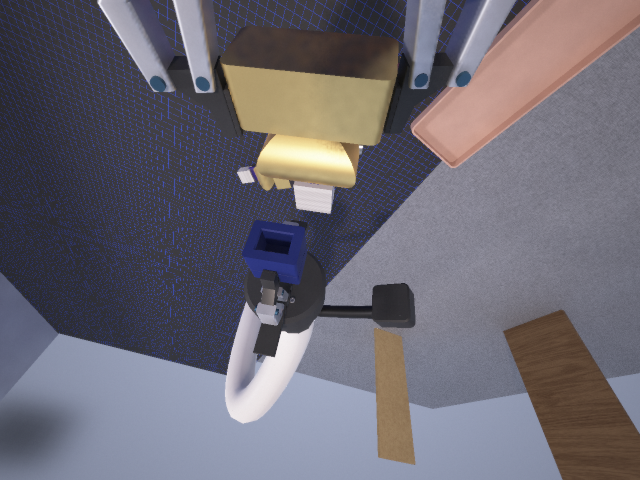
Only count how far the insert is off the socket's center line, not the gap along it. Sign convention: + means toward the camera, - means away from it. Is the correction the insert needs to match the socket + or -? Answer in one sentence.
The correction is +.

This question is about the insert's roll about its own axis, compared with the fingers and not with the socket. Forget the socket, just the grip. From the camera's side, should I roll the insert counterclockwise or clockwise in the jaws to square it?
counterclockwise

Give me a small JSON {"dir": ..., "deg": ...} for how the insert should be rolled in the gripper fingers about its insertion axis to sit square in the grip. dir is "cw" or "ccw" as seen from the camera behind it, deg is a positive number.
{"dir": "ccw", "deg": 12}

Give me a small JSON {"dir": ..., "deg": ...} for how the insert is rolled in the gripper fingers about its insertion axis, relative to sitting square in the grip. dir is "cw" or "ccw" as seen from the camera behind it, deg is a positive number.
{"dir": "cw", "deg": 12}

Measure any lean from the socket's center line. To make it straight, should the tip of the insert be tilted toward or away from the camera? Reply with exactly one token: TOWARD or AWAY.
TOWARD

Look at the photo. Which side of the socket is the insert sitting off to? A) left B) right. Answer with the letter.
B
